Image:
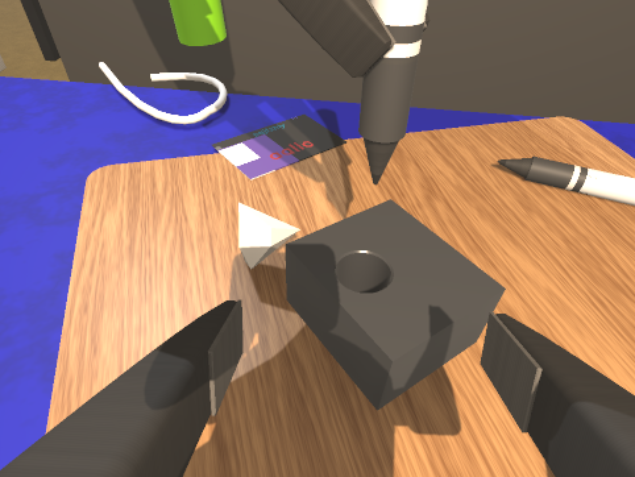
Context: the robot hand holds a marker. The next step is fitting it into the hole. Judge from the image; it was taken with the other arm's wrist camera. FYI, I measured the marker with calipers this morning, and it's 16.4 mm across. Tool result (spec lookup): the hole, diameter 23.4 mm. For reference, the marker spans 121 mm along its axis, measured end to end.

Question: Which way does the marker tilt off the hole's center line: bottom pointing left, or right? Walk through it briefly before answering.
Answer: Bottom at (375, 183)
50 mm back along its center line: (393, 38)
If it were straight, that would be at (398, 41)
The difference has a component of 5.2 px left
At about 3.38 px/mm, that's 5.2 / 3.38 = 1.5 mm
Its upper end leans asin(1.5 / 50) = 2° that way, so its bottom points right
Answer: Right
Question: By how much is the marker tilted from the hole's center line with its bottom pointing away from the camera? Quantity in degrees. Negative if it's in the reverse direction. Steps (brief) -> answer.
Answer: Bottom at (375, 183)
50 mm back along its center line: (393, 38)
If it were straight, that would be at (398, 41)
The difference has a component of 2.0 px away from the camera
At about 1.15 px/mm, that's 2.0 / 1.15 = 1.7 mm
Its upper end leans asin(1.7 / 50) = 2° that way, so its bottom points towards the camera
Answer: -2
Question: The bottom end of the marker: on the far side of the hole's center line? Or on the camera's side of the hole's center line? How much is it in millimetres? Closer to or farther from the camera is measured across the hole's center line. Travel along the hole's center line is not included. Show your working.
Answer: Bottom at (375, 183), hole at (363, 270)
Gap along the axis ≈ 32.9 mm
Pushed straight in, it lands at (365, 246)
Its miss has a component of 24.1 px away from the camera
Scale that way ≈ 1.62 px/mm
Offset = 24.1 / 1.62 = 14.9 mm
Answer: 14.9 mm to the far side
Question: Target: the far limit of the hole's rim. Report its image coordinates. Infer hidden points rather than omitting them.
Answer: (366, 251)
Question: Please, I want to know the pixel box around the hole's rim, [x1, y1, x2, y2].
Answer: [335, 251, 391, 292]
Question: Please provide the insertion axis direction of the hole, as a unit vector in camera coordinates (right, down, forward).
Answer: [-0.04, 0.68, 0.73]
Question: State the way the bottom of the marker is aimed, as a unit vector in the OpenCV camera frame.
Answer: [-0.02, 0.71, 0.71]
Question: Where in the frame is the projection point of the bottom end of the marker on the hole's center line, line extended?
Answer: (374, 207)
